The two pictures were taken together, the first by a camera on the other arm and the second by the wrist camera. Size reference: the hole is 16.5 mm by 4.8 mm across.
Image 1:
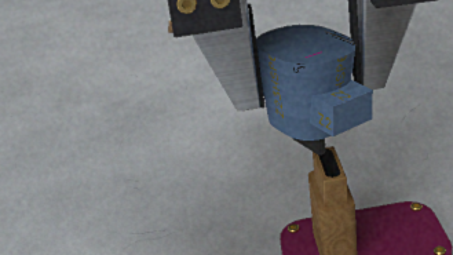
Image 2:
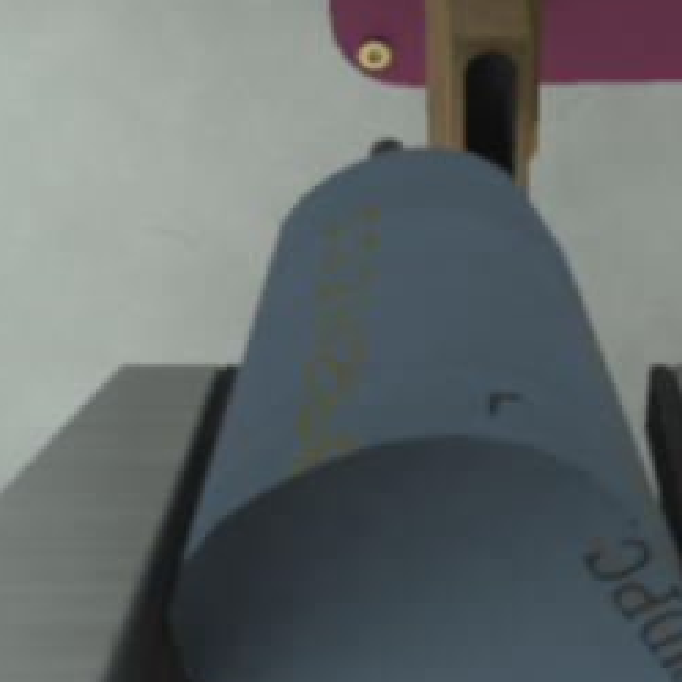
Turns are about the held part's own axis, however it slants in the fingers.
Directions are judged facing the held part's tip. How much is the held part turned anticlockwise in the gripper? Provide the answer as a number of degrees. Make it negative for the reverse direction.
-29
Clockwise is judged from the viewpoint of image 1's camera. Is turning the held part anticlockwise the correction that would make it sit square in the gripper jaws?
No
